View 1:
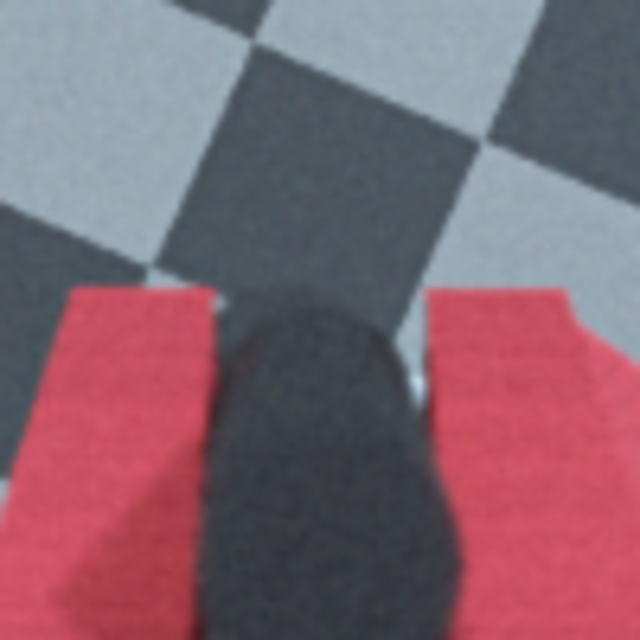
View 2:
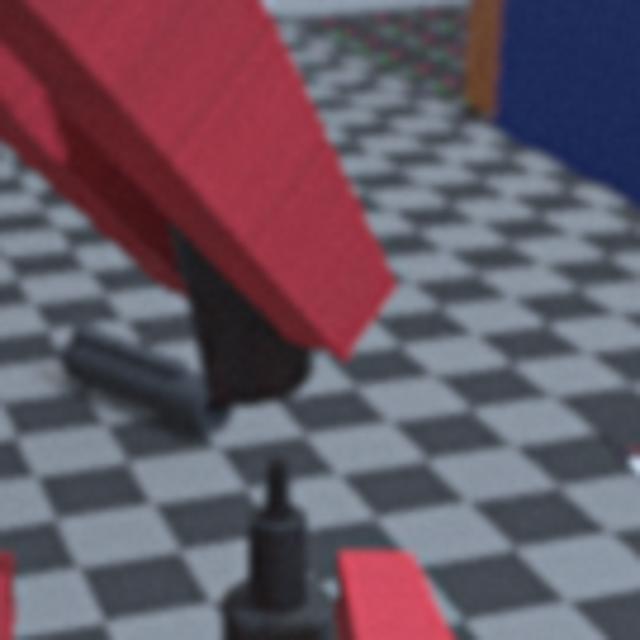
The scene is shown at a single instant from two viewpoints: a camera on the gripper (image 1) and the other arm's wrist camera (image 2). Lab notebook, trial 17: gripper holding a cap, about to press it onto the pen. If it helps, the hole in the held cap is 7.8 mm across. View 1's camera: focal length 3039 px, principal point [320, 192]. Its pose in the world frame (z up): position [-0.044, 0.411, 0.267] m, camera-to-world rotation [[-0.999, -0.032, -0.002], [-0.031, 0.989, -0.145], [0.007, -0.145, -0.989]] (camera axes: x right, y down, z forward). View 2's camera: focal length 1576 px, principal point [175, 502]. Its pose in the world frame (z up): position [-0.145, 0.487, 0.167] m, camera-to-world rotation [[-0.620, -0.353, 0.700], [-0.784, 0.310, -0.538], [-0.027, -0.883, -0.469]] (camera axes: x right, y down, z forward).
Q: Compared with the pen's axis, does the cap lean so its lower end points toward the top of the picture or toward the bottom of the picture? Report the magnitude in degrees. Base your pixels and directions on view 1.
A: 12° up
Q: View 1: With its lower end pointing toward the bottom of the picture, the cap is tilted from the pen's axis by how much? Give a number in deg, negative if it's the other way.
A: -12
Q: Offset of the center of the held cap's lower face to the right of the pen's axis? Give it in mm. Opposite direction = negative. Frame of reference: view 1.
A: 2
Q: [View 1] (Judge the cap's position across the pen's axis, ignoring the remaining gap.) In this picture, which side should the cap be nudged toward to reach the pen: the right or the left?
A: It should be nudged toward the left.
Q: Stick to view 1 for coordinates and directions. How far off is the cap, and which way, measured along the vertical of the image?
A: 4 mm toward the bottom
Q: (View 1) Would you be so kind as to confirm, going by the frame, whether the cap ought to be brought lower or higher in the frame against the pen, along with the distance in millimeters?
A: Higher, 4 mm
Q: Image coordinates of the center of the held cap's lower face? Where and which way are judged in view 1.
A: [316, 405]
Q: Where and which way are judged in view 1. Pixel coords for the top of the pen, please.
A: [287, 349]
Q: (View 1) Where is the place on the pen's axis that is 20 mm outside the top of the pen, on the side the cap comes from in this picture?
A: [285, 311]
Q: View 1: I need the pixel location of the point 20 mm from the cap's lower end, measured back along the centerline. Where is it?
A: [321, 467]
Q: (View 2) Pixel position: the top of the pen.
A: [277, 458]
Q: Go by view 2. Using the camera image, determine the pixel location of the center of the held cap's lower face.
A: [259, 377]
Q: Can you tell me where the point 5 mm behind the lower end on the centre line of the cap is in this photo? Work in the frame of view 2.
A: [250, 330]
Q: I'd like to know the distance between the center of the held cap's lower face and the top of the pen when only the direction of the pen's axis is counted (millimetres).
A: 10
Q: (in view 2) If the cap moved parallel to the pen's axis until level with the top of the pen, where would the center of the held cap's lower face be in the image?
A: [259, 475]
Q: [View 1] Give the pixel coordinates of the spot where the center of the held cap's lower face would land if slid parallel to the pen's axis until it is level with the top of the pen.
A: [315, 419]
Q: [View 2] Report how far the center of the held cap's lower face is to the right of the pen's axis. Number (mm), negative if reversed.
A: -2
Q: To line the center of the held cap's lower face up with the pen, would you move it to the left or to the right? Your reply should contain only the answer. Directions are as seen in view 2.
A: right
